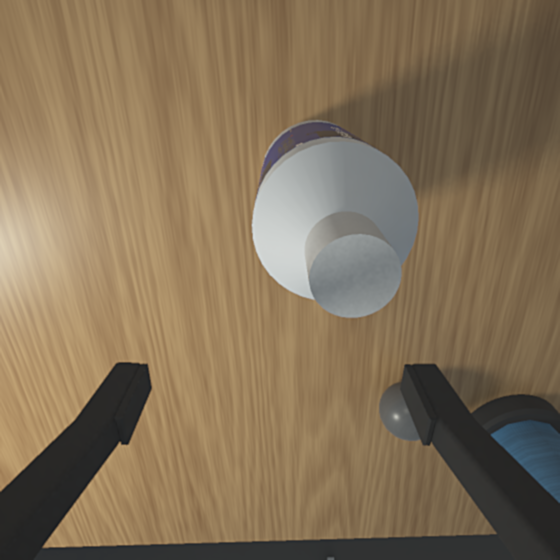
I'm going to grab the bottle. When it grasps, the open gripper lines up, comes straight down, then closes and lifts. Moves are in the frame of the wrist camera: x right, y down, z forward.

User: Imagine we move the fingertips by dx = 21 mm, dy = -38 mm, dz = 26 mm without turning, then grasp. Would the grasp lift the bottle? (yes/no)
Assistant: yes

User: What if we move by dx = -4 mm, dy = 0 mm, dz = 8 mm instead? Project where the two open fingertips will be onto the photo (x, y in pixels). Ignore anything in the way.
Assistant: [147, 369] and [382, 369]

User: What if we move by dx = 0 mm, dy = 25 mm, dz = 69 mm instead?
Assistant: [198, 394] and [356, 394]

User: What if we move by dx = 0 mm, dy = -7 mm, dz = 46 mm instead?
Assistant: [187, 330] and [367, 331]

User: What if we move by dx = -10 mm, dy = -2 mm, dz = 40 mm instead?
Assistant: [159, 346] and [346, 347]

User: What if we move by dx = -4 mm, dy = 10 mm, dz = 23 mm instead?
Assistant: [159, 386] and [368, 387]

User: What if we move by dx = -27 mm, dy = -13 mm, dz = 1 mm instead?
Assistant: [60, 329] and [308, 330]

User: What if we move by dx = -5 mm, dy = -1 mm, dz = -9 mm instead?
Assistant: [121, 380] and [394, 381]
